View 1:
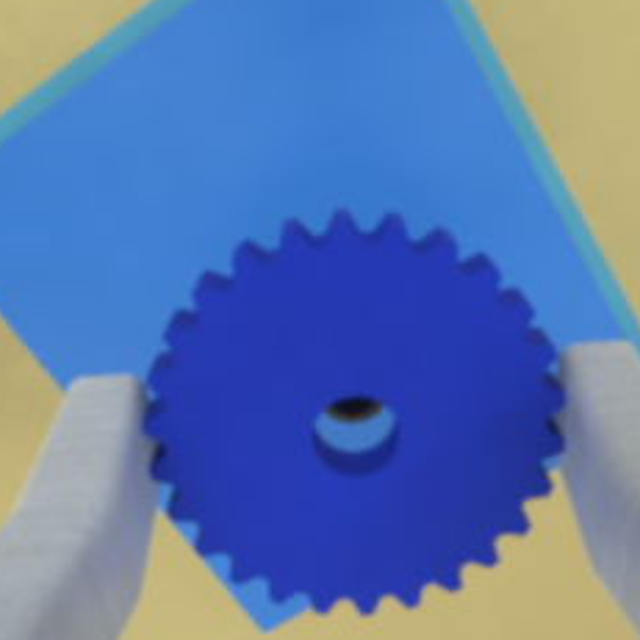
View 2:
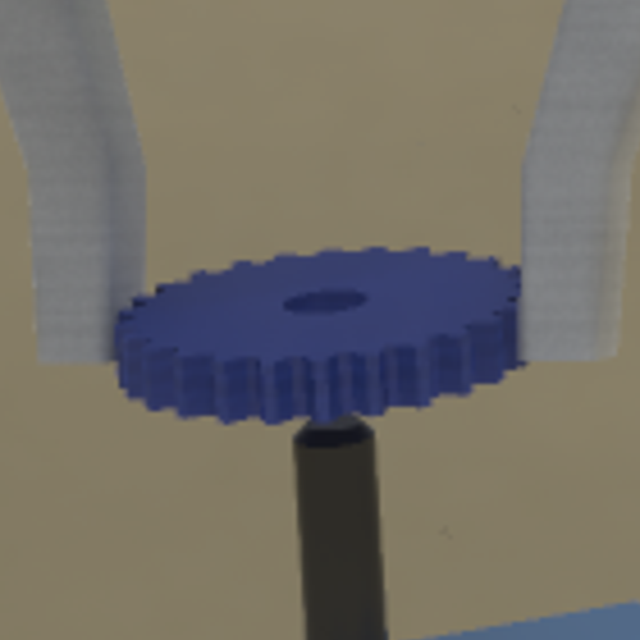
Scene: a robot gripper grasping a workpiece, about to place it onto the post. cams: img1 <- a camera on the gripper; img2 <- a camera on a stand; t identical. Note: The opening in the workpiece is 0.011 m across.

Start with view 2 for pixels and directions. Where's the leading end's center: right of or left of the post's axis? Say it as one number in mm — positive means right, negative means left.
0.0

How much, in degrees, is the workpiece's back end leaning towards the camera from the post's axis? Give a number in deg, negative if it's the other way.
0
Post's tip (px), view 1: (352, 392)
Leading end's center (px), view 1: (354, 414)
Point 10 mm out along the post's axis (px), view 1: (354, 418)
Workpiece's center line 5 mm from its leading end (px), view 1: (355, 428)
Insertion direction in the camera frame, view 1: [-0.03, -0.43, 0.90]
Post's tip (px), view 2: (333, 422)
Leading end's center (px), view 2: (329, 361)
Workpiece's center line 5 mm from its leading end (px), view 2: (327, 324)
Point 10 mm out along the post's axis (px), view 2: (328, 347)
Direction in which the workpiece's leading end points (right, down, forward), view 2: [0.04, 0.99, 0.13]
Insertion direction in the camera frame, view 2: [0.04, 0.99, 0.14]
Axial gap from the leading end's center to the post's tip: 8.1 mm
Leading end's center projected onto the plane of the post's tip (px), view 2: (333, 422)
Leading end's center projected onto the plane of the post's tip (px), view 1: (352, 393)

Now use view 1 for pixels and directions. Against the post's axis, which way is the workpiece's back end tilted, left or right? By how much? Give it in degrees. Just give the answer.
0°

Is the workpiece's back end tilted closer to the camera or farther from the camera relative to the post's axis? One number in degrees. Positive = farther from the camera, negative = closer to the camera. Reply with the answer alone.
0
